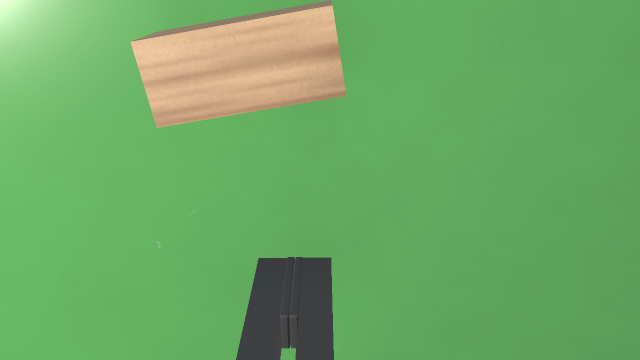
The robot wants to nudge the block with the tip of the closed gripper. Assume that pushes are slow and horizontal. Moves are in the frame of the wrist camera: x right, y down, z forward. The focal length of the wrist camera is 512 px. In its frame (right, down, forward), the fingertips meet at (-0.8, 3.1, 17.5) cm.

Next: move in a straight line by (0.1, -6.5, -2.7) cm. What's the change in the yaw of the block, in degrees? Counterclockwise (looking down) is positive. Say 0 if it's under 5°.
16

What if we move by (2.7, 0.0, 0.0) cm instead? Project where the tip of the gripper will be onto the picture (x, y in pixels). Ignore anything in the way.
(374, 270)

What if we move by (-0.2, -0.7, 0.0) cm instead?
(290, 251)

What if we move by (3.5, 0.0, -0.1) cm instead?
(397, 271)
